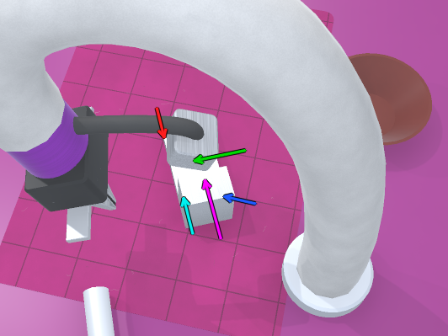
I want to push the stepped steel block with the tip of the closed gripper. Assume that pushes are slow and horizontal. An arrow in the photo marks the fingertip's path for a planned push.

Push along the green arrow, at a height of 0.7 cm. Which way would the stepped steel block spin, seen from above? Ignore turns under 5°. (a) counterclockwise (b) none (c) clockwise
a
